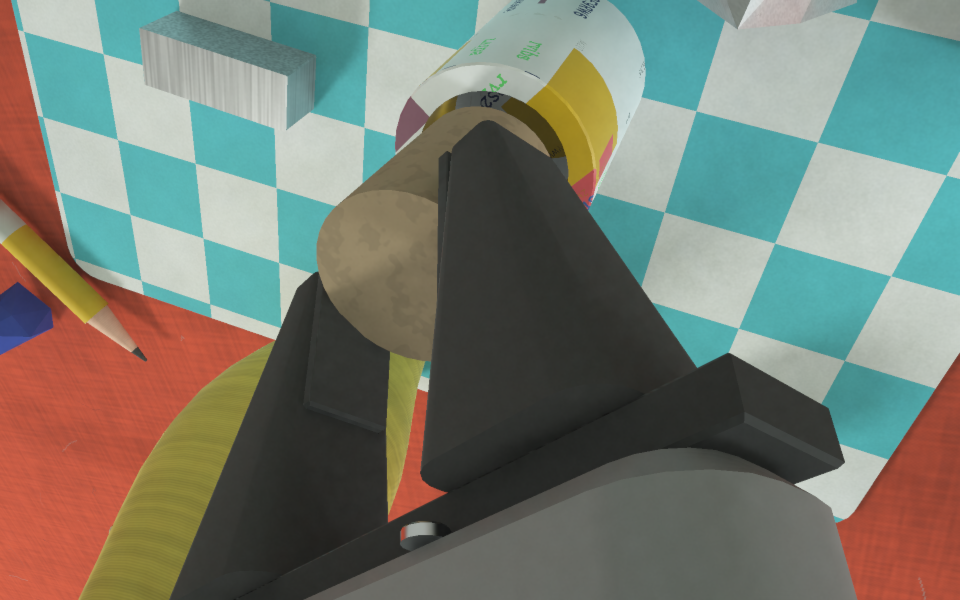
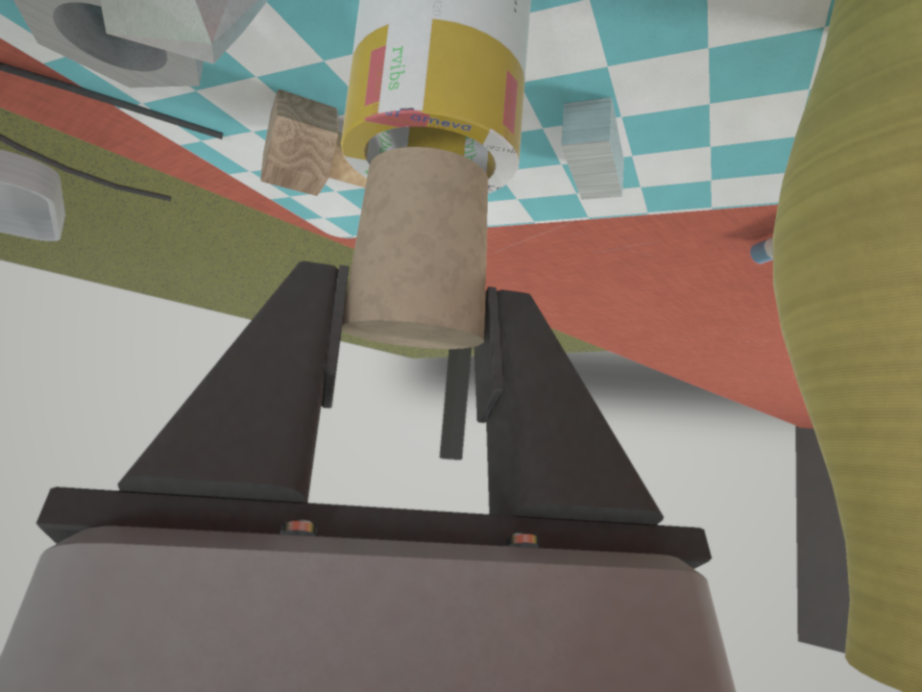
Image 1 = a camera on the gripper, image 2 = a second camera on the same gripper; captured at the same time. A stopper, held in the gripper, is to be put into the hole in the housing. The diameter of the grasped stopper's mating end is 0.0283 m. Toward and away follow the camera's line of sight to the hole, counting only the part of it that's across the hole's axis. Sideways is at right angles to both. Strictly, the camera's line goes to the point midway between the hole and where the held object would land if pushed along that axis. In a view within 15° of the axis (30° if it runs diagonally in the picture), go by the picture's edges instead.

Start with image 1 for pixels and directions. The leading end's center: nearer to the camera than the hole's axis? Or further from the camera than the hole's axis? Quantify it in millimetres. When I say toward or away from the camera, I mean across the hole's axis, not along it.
0.0 mm

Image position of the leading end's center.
(485,175)

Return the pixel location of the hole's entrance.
(491,167)

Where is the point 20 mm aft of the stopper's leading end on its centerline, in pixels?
(445,229)

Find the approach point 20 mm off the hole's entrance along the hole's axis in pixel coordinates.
(453,219)

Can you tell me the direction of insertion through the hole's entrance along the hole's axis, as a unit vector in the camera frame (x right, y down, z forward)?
[0.33, -0.56, 0.76]

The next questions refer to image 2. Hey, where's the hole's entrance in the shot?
(430,162)

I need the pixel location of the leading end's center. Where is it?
(428,177)

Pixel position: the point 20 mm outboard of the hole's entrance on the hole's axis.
(421,248)

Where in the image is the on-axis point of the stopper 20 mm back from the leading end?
(420,264)

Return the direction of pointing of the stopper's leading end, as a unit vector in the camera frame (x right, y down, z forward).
[0.08, -0.98, 0.16]

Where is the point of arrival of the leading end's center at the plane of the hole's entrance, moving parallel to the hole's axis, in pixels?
(430,162)

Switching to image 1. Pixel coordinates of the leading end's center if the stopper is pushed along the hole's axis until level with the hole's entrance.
(491,167)

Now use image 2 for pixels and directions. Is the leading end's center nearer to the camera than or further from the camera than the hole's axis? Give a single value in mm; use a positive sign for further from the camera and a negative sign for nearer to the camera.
0.0
